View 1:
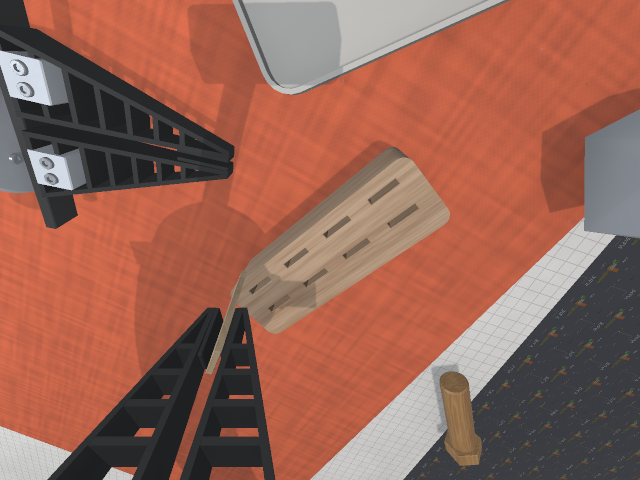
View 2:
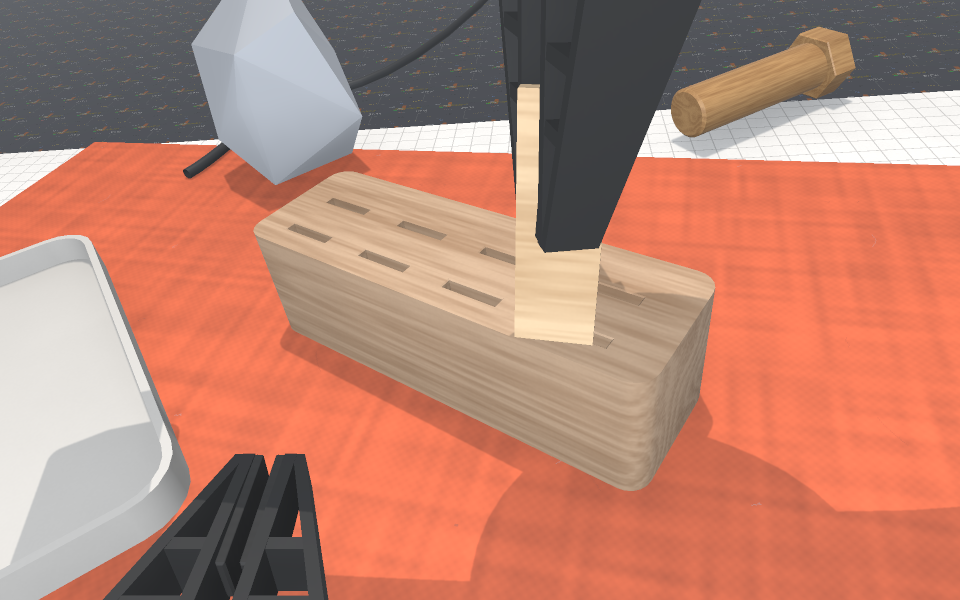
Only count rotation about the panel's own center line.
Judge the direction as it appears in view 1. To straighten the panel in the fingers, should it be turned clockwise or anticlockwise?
anticlockwise
